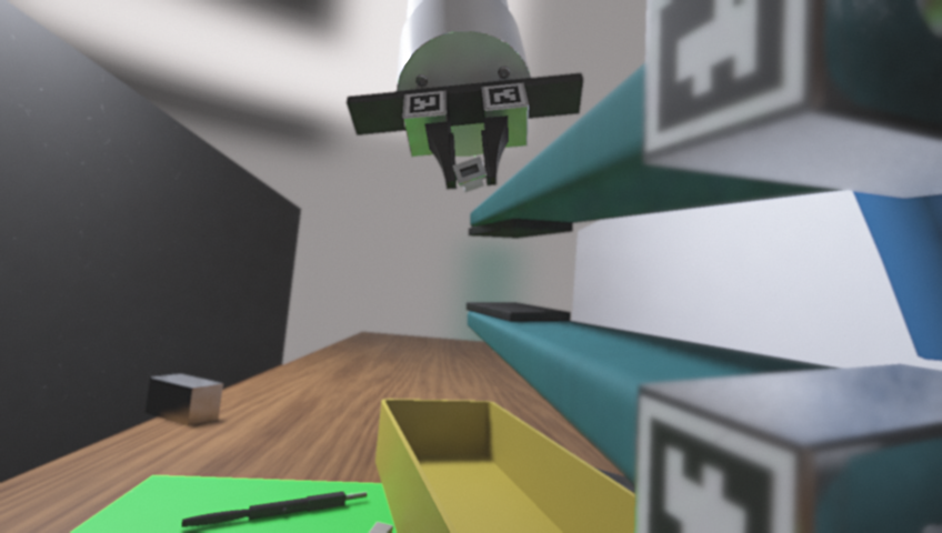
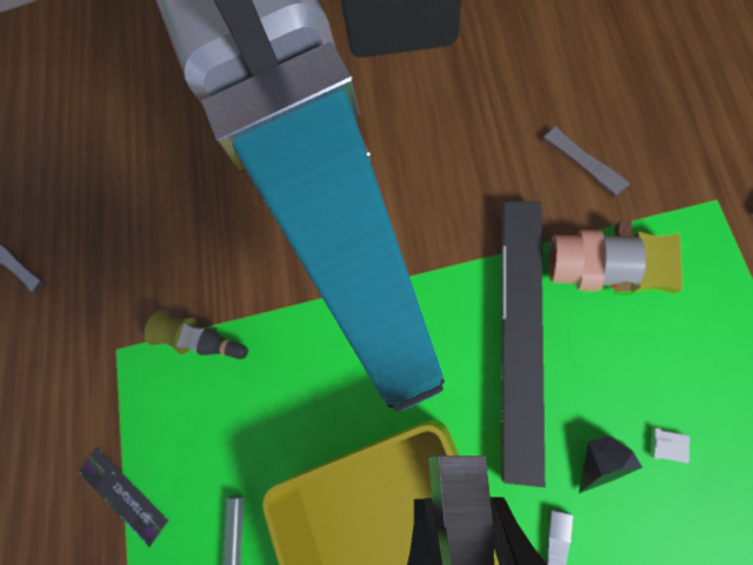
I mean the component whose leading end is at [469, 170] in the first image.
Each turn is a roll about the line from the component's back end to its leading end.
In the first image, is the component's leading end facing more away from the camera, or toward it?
Toward
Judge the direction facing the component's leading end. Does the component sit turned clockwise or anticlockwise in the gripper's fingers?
Anticlockwise
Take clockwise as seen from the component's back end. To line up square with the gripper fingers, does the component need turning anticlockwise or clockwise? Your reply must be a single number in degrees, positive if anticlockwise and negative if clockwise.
14
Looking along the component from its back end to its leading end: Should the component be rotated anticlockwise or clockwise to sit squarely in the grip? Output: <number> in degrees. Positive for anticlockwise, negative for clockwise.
14
